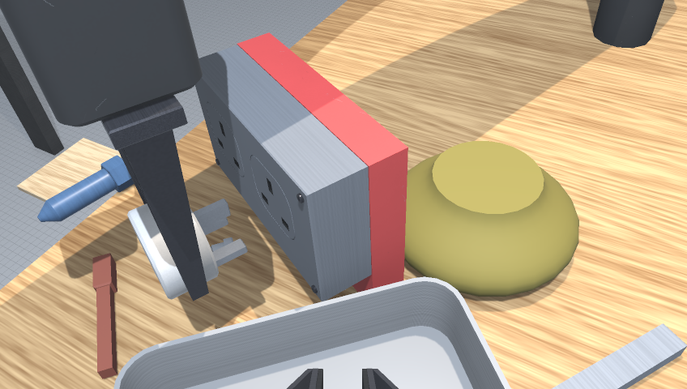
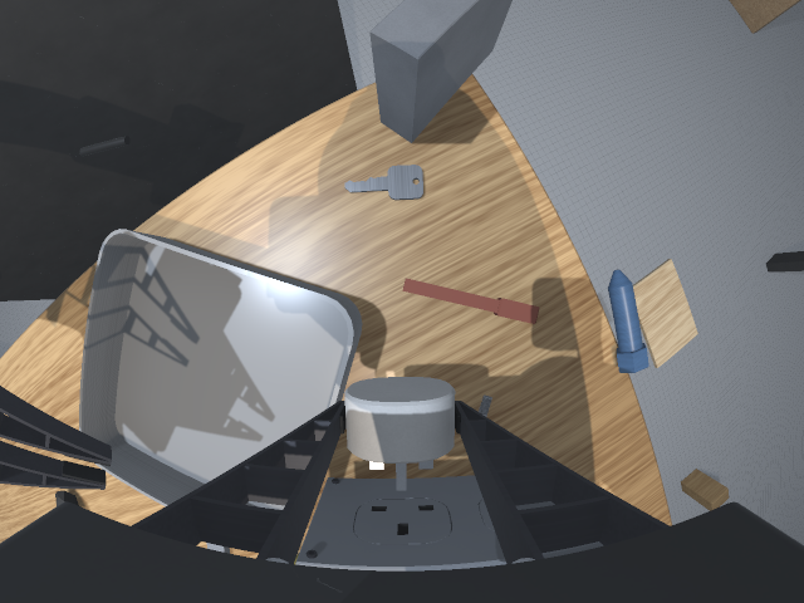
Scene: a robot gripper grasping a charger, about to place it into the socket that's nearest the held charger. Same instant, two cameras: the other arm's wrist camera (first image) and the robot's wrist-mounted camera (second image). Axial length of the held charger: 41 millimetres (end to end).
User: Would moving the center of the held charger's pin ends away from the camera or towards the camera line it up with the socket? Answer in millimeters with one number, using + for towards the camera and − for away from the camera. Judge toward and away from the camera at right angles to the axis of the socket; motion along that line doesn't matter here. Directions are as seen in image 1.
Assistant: 0.0
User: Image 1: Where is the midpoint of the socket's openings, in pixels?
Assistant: (272, 197)
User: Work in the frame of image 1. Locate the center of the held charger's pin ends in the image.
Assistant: (231, 217)
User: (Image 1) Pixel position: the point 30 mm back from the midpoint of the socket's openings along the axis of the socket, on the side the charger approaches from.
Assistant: (215, 223)
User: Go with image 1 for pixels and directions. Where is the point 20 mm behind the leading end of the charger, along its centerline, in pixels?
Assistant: (191, 235)
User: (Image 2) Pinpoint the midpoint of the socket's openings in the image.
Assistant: (402, 519)
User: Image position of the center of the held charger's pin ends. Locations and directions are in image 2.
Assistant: (401, 478)
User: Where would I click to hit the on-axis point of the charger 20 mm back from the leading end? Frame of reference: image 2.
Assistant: (400, 436)
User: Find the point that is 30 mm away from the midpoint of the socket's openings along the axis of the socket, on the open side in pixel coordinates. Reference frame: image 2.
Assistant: (401, 463)
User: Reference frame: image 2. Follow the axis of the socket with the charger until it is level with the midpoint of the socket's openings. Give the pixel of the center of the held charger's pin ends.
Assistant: (402, 519)
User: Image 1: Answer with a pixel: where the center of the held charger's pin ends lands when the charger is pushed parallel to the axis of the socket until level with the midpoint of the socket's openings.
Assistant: (272, 198)
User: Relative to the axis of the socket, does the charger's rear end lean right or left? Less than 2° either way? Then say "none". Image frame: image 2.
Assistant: none
